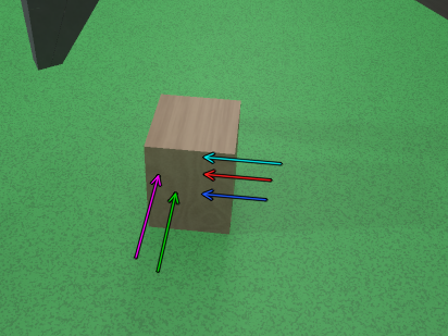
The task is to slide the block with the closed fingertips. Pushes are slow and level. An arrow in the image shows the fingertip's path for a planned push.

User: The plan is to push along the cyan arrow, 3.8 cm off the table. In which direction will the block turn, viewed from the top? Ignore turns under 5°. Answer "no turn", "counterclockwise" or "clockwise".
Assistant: clockwise
